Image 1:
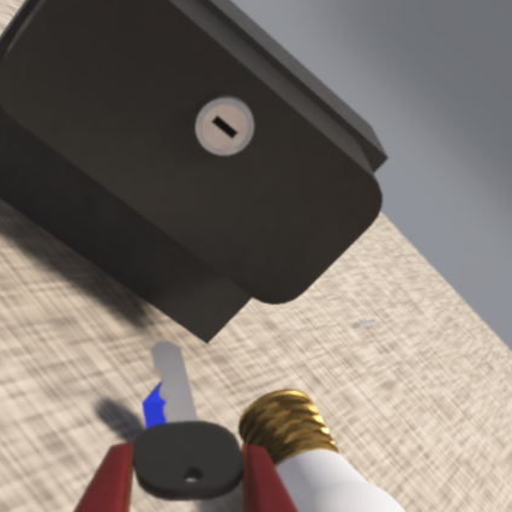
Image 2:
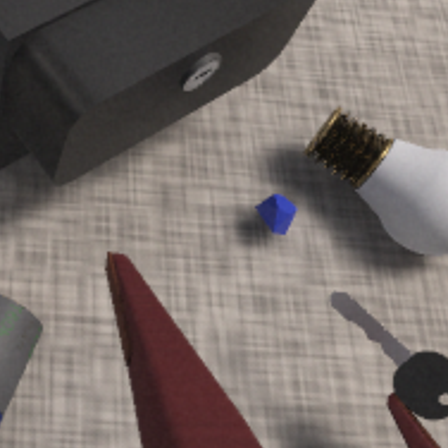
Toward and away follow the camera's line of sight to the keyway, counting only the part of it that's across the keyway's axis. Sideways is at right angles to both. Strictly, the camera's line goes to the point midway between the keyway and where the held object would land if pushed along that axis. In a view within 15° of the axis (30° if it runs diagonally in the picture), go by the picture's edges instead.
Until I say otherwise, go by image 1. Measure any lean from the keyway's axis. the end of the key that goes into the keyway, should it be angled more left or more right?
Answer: right

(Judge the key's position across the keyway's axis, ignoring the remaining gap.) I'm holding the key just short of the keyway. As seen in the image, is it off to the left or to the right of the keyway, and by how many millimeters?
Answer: To the left, 19.3 mm

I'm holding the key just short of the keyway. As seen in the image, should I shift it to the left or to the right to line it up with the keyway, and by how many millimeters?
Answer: To the right, 19.3 mm

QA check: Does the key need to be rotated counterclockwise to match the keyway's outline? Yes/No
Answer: No

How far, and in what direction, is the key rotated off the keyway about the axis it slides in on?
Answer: 39 degrees counterclockwise

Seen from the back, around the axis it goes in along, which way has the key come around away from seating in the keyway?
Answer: Counterclockwise

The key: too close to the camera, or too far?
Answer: Too far
